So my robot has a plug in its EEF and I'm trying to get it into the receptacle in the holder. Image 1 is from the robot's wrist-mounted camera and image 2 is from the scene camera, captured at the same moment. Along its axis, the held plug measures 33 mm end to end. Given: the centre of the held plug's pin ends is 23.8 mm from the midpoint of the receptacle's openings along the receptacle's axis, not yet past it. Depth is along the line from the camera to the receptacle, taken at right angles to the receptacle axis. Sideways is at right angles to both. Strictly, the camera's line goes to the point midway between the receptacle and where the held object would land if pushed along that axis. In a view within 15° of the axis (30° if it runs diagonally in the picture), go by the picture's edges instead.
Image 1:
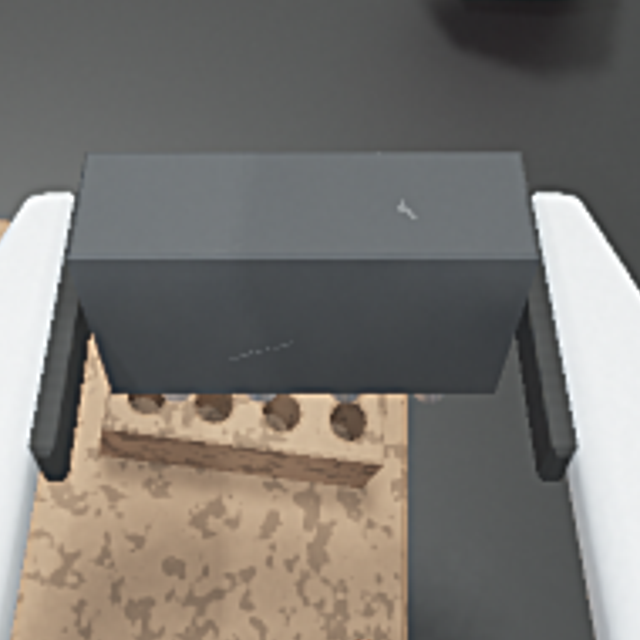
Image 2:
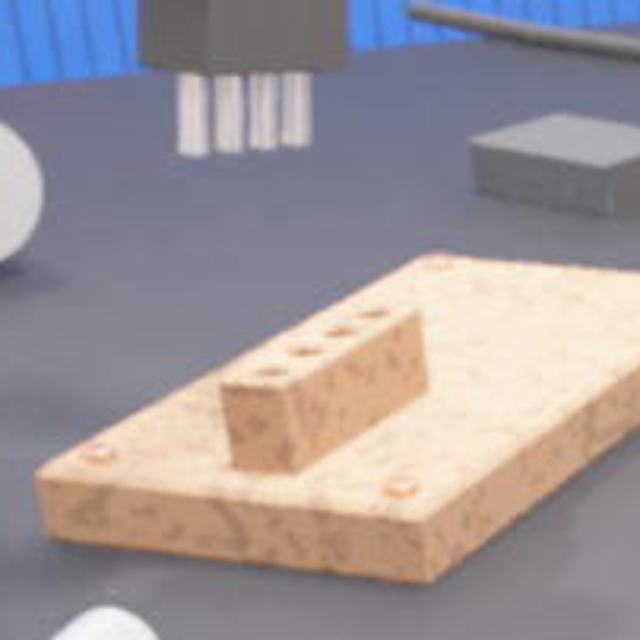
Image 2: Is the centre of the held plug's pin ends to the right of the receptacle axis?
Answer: no

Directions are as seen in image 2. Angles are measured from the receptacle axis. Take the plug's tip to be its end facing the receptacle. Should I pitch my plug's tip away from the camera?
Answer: Yes.

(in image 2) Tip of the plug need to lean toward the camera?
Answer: No

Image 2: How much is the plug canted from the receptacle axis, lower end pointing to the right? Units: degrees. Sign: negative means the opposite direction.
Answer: -9.3

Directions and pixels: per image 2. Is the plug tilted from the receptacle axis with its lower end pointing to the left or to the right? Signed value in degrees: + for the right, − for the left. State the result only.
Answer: -9.3

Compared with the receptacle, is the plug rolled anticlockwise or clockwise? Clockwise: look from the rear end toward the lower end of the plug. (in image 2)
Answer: anticlockwise
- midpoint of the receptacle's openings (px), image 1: (249,406)
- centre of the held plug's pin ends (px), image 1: (303,386)
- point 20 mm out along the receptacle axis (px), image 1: (278,344)
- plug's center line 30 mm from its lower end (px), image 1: (303,219)
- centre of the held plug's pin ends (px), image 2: (246,148)
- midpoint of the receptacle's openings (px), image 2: (322,340)
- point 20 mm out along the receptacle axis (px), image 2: (299,178)
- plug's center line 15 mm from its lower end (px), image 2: (248,16)
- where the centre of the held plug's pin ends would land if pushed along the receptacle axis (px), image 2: (276,342)
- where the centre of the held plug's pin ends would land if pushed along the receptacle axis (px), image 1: (263,455)
